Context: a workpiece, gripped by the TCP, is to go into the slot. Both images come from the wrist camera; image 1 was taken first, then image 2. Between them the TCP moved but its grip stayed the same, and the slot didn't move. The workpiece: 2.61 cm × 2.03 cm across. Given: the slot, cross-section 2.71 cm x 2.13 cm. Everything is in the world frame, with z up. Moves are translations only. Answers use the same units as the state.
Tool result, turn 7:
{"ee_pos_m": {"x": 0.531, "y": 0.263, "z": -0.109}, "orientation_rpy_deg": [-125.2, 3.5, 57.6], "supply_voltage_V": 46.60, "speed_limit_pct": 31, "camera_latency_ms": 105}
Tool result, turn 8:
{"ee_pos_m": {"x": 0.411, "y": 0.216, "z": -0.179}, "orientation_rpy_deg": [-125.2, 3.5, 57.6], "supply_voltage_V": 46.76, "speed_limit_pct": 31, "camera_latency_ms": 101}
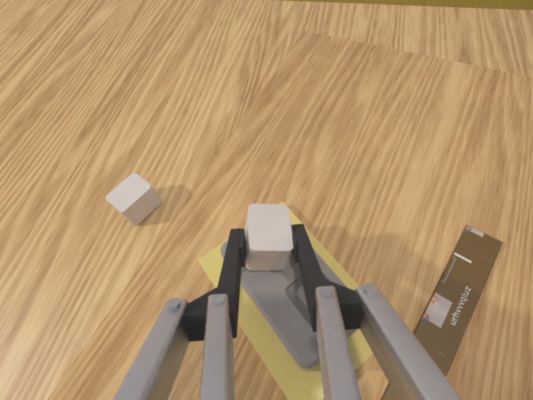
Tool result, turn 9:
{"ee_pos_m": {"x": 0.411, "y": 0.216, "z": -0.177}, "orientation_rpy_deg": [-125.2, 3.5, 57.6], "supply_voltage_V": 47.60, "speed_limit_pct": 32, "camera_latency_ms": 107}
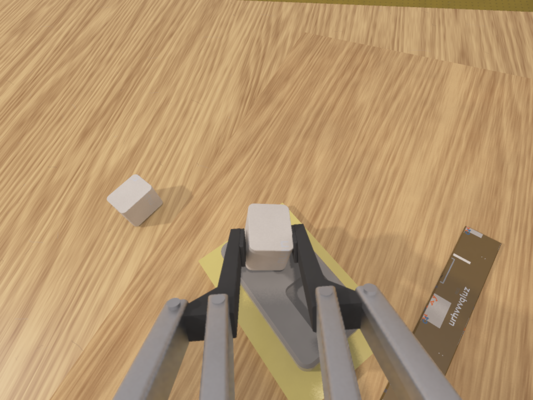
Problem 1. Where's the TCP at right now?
{"x": 0.411, "y": 0.216, "z": -0.177}
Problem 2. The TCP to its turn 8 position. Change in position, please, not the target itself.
{"x": 0.000, "y": 0.000, "z": -0.002}
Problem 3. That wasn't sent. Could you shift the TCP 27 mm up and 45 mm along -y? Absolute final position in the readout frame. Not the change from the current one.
{"x": 0.411, "y": 0.171, "z": -0.150}
